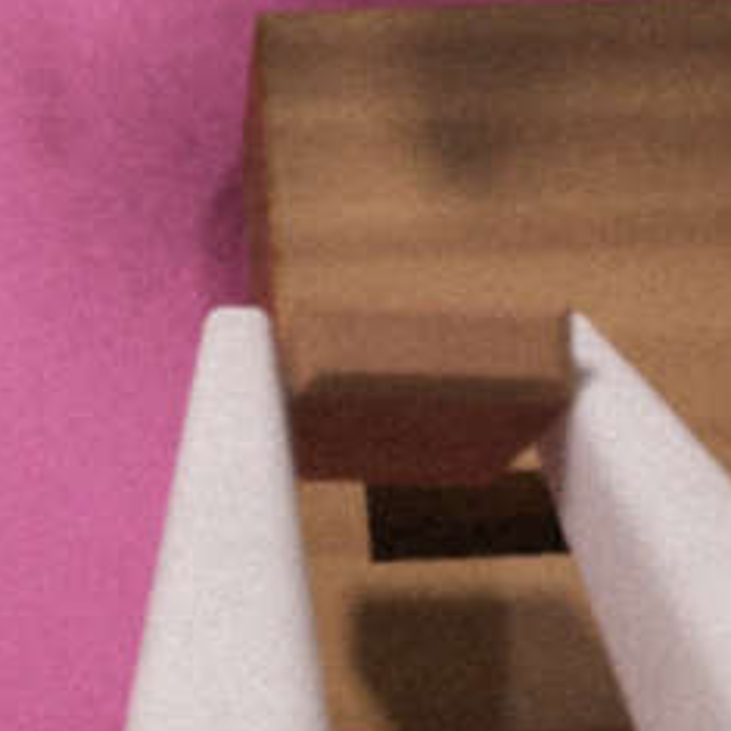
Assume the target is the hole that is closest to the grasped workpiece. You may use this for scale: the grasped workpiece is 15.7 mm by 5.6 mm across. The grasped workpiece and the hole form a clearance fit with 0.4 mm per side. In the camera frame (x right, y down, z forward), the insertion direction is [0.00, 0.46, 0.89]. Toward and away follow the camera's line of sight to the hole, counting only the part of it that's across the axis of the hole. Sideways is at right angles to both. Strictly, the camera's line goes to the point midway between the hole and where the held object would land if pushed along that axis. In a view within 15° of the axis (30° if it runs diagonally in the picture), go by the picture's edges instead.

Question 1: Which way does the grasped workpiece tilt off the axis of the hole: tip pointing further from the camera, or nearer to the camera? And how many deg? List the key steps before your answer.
Tip at x=370, y=444
30 mm back along its center line: x=431, y=353
If it were straight, that would be at x=418, y=302
The difference has a component of 39.7 px nearer to the camera
At about 16.55 px/mm, that's 39.7 / 16.55 = 2.4 mm
Its back end leans asin(2.4 / 30) = 5° that way, so its tip points further from the camera
Answer: 5° further

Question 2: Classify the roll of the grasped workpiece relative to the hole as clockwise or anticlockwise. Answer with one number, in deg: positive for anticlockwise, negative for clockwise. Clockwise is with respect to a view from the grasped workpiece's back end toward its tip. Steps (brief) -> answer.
Across its tip, its midline runs from x=272, y=441 to x=468, y=447
Matched to the hole, that would run from x=272, y=448 to x=468, y=440
So it's rolled about 4° clockwise
Answer: -4

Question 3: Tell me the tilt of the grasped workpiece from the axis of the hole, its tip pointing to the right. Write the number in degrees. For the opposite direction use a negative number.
-4
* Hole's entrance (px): x=480, y=513
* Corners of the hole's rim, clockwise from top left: x=362, y=474, x=588, y=465, x=600, y=553, x=370, y=563
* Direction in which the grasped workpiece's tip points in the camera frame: [-0.02, 0.37, 0.93]
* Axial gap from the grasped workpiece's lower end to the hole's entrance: 10.2 mm
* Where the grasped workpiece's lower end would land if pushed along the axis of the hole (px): x=357, y=482
